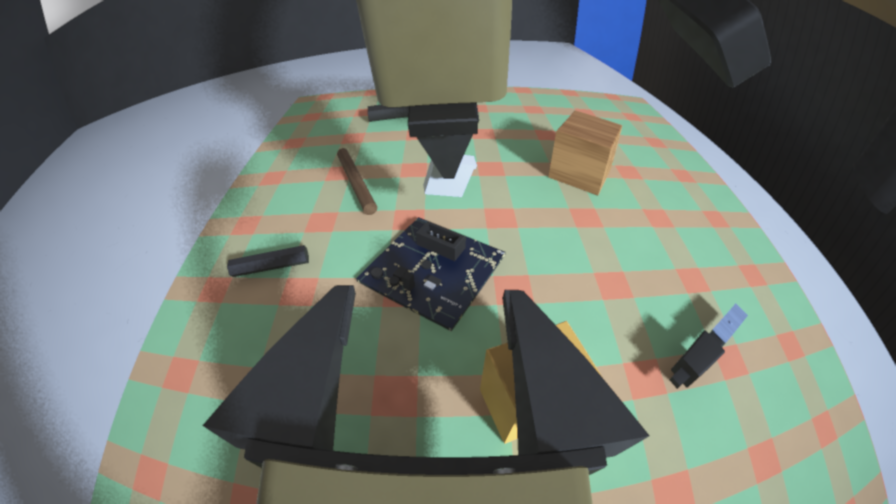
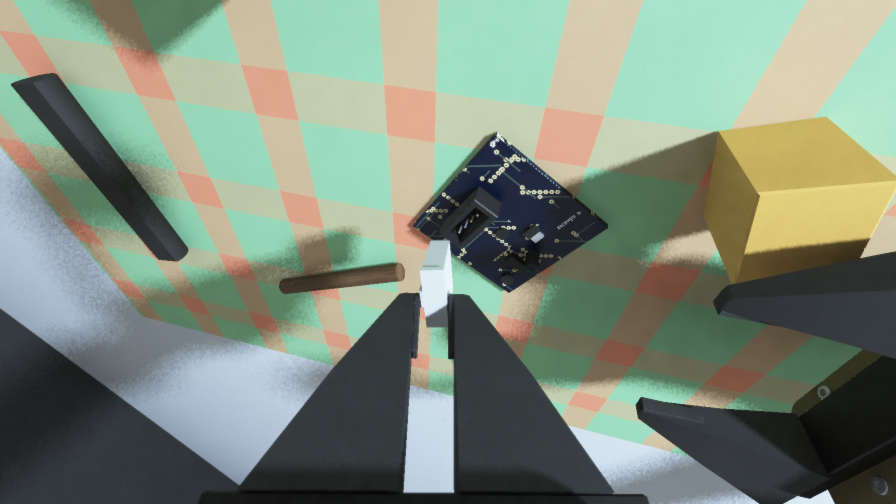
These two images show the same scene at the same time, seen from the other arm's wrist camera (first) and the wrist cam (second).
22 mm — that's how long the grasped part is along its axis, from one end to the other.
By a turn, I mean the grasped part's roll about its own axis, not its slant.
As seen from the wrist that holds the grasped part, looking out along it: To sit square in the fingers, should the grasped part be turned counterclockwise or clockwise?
Clockwise

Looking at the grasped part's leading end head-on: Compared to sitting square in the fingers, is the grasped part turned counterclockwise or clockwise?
Clockwise

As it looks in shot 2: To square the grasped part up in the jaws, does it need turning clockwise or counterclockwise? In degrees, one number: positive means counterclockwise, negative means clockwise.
-6
